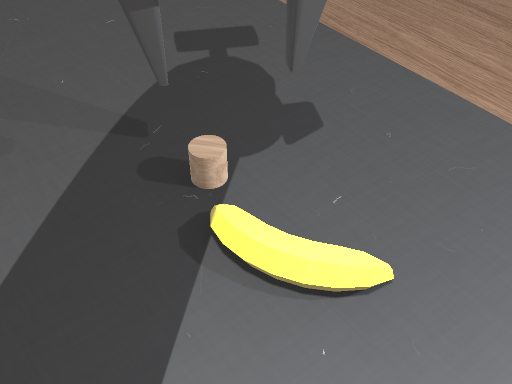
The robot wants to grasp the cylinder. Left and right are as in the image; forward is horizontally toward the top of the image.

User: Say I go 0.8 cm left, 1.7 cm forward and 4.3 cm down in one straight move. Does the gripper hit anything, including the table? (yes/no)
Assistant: no
